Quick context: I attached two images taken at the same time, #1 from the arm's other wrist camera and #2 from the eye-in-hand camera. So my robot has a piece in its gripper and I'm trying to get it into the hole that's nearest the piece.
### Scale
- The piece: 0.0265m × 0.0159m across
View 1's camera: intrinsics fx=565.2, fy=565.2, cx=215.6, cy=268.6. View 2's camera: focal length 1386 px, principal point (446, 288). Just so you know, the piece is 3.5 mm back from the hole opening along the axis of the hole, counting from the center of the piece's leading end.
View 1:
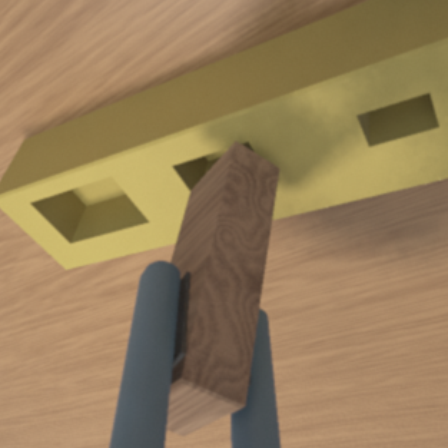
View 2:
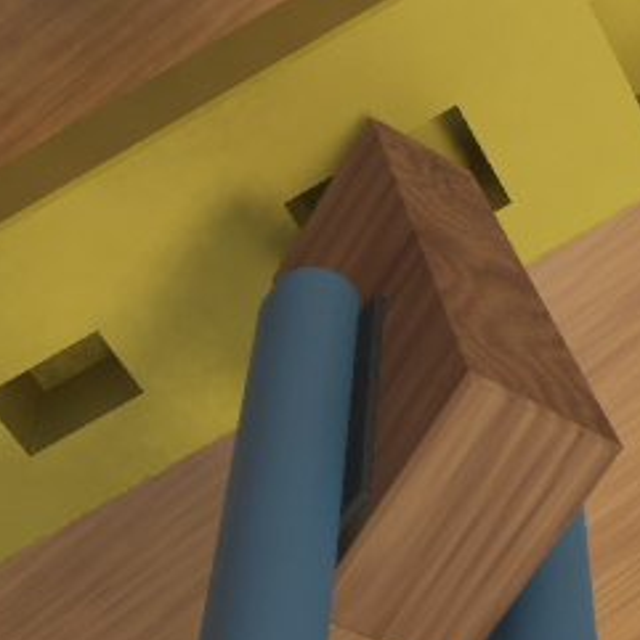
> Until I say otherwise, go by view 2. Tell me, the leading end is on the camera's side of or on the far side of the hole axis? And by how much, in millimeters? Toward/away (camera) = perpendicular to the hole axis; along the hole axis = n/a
0.2 mm to the far side
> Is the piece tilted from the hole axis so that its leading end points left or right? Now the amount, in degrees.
0 deg
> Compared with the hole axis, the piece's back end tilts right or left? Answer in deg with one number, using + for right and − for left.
0
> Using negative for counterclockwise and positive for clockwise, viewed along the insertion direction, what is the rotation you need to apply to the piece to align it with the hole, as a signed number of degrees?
+29°
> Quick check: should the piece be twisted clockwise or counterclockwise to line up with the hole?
clockwise
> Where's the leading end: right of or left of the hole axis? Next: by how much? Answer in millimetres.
4.6 mm left
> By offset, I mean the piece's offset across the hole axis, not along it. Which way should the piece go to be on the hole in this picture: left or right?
right
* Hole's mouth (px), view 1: (221, 173)
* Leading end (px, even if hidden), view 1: (233, 179)
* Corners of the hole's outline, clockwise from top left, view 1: (171, 166), (248, 141), (271, 181), (197, 201)
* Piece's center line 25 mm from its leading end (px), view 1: (220, 239)
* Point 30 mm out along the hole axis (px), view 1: (204, 245)
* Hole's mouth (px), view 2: (399, 203)
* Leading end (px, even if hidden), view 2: (370, 224)
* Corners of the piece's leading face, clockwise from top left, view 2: (372, 120), (464, 172), (369, 321), (277, 275)
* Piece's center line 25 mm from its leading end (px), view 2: (392, 296)
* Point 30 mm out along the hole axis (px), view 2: (430, 287)
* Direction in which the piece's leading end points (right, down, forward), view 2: [-0.16, -0.39, 0.91]
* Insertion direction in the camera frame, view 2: [-0.16, -0.39, 0.91]
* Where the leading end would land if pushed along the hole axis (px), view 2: (367, 215)
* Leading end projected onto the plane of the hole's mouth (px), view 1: (235, 171)
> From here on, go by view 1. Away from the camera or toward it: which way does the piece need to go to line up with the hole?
away
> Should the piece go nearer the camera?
No
